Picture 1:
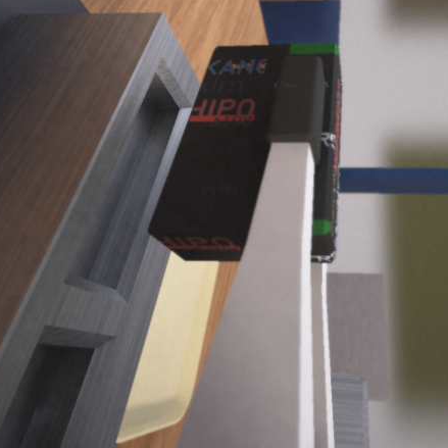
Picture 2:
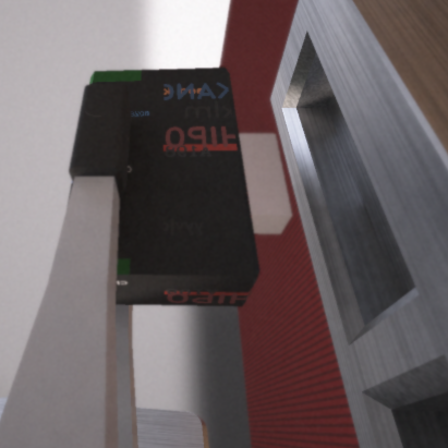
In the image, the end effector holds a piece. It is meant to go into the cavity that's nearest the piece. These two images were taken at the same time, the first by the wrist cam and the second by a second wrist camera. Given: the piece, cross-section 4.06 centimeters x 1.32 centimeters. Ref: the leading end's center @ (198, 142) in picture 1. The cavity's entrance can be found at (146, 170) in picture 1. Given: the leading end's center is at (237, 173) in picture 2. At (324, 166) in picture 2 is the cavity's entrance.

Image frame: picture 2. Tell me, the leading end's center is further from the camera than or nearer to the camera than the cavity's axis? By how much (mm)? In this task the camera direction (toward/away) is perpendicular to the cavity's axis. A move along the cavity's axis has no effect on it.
further, 6.7 mm
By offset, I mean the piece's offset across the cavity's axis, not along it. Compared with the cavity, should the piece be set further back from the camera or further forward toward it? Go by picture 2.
Further forward
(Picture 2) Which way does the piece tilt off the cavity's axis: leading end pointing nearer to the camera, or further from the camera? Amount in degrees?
nearer, 2 deg
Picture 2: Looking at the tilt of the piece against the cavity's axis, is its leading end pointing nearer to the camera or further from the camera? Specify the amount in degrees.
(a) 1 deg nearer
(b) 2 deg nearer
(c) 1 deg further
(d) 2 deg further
b
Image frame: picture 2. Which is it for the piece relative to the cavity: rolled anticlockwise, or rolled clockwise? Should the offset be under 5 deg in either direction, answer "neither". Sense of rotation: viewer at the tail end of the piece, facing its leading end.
neither
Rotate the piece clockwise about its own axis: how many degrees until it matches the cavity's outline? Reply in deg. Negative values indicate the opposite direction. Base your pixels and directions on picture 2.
-3
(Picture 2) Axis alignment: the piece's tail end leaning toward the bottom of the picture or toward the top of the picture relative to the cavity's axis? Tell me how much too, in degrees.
down, 1 deg
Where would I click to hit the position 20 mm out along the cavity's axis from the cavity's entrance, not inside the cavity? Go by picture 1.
(243, 171)
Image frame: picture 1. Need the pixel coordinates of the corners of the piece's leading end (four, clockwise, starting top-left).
(213, 52), (229, 88), (179, 254), (147, 229)
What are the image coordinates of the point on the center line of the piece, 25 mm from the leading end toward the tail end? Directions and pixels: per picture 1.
(325, 140)
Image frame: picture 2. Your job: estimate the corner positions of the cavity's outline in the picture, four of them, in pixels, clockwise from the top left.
(306, 46), (401, 282), (349, 325), (286, 107)
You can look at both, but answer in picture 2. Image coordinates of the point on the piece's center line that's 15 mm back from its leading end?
(151, 174)
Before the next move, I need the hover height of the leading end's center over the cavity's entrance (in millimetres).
12.1 mm
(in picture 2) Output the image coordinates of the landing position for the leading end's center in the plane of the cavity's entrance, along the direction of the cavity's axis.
(308, 174)
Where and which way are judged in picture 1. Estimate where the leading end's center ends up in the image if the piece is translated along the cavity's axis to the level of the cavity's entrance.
(137, 141)
